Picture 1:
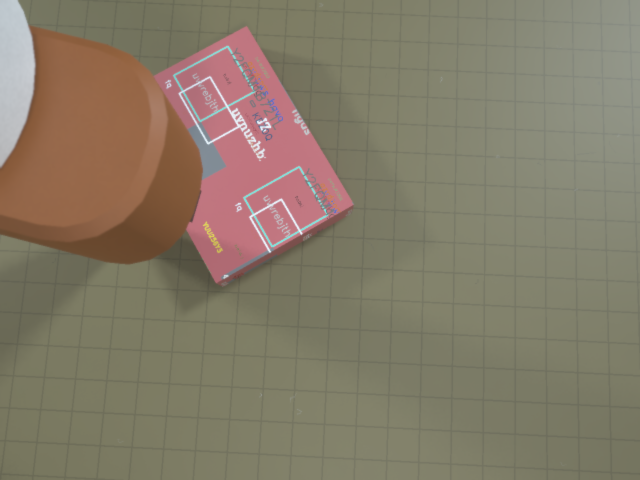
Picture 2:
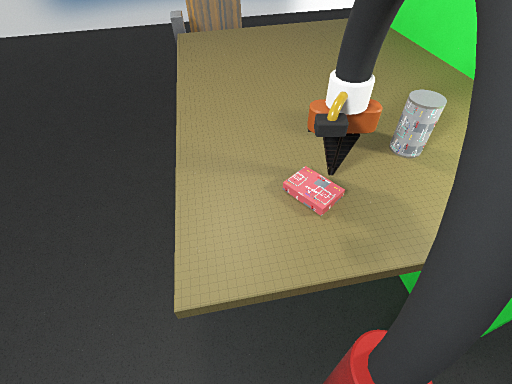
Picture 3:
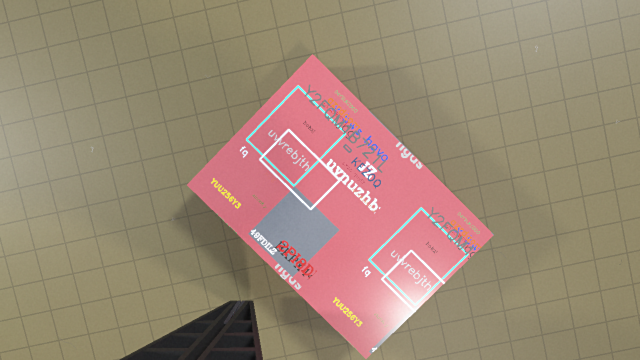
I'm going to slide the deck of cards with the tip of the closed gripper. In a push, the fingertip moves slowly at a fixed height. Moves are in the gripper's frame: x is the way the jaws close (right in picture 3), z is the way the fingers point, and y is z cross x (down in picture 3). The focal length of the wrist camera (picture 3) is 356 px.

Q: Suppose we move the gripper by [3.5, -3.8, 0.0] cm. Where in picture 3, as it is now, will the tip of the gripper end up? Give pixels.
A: [327, 218]

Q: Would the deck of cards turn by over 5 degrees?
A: No.
